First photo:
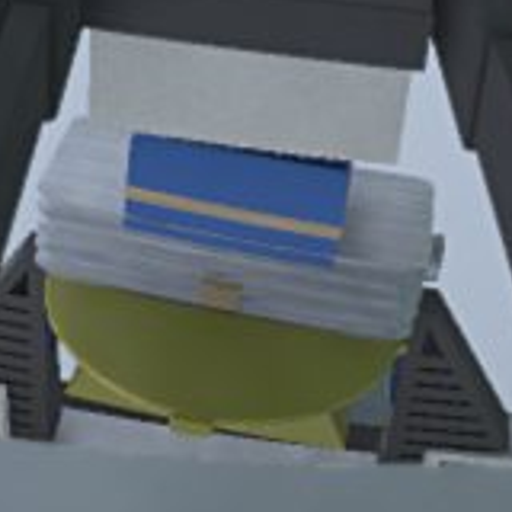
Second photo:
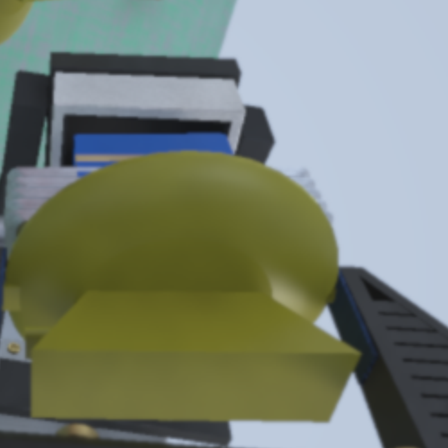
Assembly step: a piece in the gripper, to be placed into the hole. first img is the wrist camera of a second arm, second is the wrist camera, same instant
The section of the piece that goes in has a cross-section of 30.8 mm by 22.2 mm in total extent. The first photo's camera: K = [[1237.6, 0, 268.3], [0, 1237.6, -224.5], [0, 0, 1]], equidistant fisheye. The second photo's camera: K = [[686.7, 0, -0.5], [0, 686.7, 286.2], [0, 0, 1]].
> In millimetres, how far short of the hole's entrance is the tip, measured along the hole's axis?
6.2 mm
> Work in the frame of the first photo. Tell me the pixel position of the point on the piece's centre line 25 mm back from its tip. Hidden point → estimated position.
(234, 243)
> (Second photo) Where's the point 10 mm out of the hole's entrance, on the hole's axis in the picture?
(141, 196)
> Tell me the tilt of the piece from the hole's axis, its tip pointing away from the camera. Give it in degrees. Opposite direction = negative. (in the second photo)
-1
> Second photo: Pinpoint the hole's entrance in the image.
(138, 171)
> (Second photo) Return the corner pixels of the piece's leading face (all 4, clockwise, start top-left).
(77, 134), (220, 133), (203, 217), (73, 216)
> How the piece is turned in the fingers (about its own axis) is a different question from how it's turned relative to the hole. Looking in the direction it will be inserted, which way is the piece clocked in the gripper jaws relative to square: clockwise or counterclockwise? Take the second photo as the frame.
Counterclockwise
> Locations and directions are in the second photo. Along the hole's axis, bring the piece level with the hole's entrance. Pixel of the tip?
(141, 162)
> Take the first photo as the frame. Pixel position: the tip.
(253, 111)
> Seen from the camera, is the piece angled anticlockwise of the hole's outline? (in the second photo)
Yes
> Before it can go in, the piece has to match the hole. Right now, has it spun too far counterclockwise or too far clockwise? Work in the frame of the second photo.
counterclockwise
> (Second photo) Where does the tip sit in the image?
(143, 177)
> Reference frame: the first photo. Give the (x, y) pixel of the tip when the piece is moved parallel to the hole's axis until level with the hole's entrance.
(256, 76)
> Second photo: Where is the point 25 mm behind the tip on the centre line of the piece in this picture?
(157, 248)
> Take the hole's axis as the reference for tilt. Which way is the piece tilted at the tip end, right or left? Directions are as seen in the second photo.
Left
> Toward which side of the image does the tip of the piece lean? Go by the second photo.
Left
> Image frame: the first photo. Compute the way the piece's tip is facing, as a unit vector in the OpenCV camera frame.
[0.12, -0.94, -0.31]
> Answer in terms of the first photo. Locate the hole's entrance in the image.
(256, 85)
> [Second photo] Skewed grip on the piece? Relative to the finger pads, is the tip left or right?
Left
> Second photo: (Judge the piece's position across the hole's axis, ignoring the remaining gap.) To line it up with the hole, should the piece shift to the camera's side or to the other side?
the other side
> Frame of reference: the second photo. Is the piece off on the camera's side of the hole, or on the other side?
the camera's side
